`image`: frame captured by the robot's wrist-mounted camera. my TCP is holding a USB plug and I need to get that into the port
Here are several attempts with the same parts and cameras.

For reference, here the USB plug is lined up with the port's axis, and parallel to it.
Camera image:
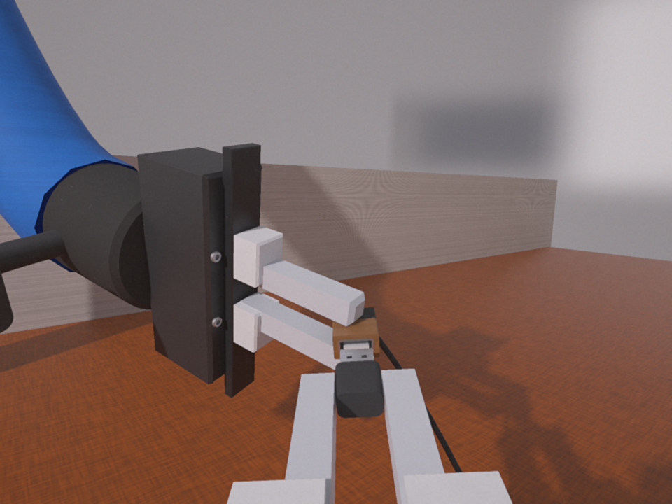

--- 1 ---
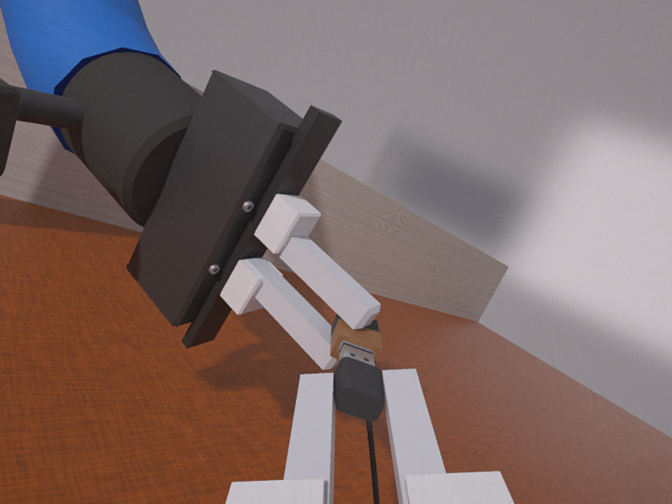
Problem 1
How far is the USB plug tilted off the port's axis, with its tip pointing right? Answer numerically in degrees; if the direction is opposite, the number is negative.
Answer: 0

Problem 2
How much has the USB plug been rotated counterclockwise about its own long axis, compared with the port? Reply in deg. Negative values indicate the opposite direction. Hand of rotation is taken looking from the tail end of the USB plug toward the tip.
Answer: 0

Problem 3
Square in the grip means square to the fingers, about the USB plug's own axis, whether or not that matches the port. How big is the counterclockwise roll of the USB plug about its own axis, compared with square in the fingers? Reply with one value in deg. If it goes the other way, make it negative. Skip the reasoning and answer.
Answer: -25

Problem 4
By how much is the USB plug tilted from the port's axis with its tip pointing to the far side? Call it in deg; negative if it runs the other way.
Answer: 0

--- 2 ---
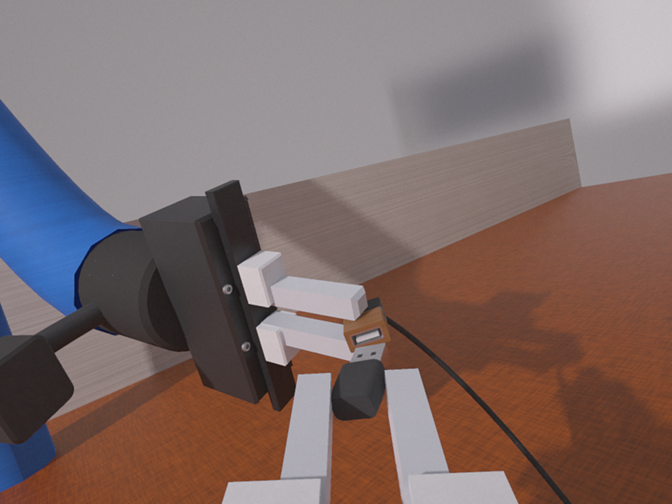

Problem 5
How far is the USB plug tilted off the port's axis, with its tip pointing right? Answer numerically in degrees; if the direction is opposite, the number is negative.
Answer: 17

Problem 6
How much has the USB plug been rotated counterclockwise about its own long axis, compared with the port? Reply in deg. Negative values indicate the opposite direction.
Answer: 3

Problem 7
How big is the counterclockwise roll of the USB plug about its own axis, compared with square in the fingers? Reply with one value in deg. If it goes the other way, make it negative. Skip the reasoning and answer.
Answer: 20

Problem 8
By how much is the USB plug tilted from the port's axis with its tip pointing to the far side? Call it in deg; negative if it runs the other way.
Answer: -6
